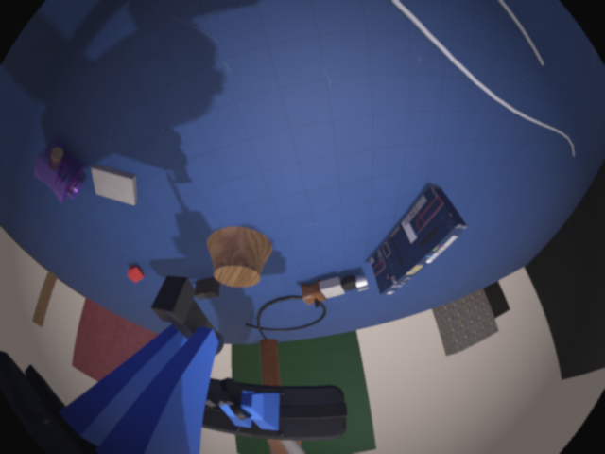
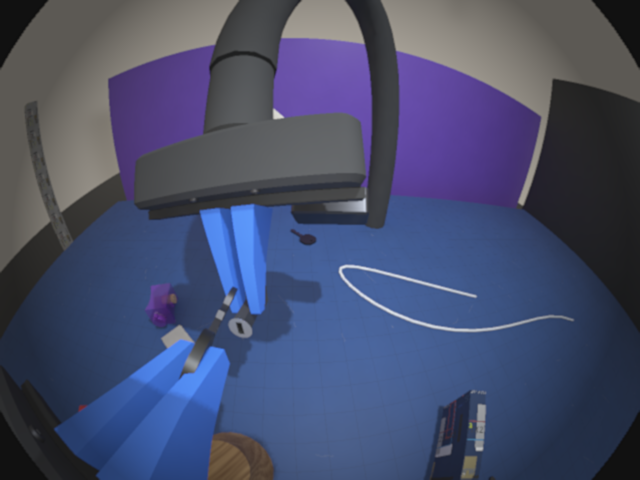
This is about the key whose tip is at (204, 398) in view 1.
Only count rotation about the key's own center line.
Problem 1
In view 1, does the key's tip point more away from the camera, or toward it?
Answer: toward

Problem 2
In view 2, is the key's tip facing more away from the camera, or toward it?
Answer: away

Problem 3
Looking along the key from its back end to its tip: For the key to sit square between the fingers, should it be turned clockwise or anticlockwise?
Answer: anticlockwise

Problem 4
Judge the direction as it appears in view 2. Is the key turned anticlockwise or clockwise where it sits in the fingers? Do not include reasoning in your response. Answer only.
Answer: clockwise

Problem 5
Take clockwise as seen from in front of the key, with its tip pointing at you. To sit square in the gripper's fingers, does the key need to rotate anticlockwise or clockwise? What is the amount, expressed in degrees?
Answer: clockwise, 30 deg

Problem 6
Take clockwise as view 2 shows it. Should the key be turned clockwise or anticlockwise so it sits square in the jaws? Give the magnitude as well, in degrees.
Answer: anticlockwise, 30 deg
